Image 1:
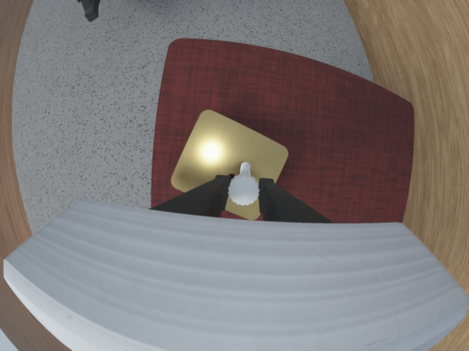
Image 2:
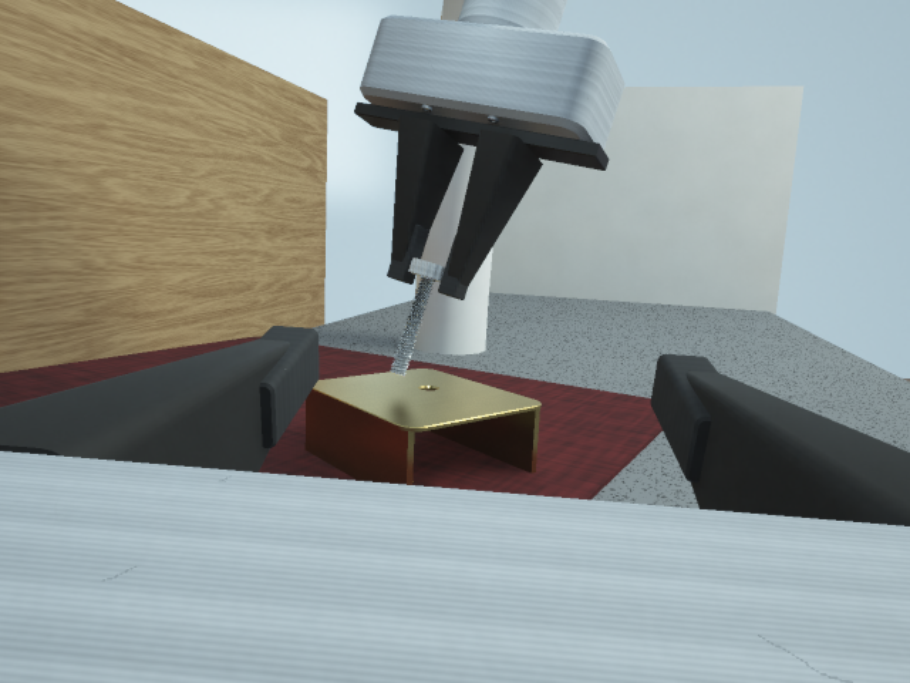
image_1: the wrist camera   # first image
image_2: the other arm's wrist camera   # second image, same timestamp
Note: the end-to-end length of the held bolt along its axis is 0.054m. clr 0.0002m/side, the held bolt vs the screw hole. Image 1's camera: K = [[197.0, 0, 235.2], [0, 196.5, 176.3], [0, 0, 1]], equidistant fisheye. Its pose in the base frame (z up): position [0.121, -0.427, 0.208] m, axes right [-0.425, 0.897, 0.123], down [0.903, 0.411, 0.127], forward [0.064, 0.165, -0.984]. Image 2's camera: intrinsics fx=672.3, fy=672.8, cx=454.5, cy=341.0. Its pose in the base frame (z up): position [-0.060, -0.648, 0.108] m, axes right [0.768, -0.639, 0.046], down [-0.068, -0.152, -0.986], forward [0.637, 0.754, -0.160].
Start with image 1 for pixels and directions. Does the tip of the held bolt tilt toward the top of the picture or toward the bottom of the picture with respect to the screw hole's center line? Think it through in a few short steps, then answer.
Tip at (245, 166)
50 mm back along its center line: (243, 189)
If it were straight, that would be at (259, 172)
The difference has a component of 17.2 px toward the bottom of the picture
At about 1.59 px/mm, that's 17.2 / 1.59 = 10.8 mm
Its back end leans asin(10.8 / 50) = 12° that way, so its tip points toward the top of the picture
Final answer: up
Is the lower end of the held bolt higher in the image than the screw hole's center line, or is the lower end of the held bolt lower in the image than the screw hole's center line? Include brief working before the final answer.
Tip at (245, 166), screw hole at (232, 178)
Gap along the axis ≈ 7.4 mm
Pushed straight in, it lands at (244, 165)
Its miss has a component of 13.0 px toward the top of the picture
Scale that way ≈ 1.1 px/mm
Offset = 13.0 / 1.1 = 11.8 mm
Final answer: higher
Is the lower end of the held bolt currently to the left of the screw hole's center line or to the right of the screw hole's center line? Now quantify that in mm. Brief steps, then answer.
Tip at (245, 166), screw hole at (232, 178)
Gap along the axis ≈ 7.4 mm
Pushed straight in, it lands at (244, 165)
Its miss has a component of 11.9 px to the right
Scale that way ≈ 1.1 px/mm
Offset = 11.9 / 1.1 = 10.8 mm
Final answer: right, 10.8 mm
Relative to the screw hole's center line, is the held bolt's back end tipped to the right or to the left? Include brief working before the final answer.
Tip at (245, 166)
50 mm back along its center line: (243, 189)
If it were straight, that would be at (259, 172)
The difference has a component of 14.8 px to the left
At about 1.57 px/mm, that's 14.8 / 1.57 = 9.4 mm
Its back end leans asin(9.4 / 50) = 11° that way, so its tip points to the right
Final answer: left
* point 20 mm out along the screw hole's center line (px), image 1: (234, 182)
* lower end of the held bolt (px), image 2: (397, 374)
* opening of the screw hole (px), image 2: (428, 388)
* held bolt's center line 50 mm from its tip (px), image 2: (429, 272)
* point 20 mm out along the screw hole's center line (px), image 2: (430, 347)
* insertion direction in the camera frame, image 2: [-0.05, 0.99, 0.16]
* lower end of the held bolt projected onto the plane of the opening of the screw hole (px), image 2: (396, 389)
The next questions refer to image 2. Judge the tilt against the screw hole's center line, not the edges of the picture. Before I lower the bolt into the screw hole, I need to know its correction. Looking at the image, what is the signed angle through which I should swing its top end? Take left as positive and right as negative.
16°
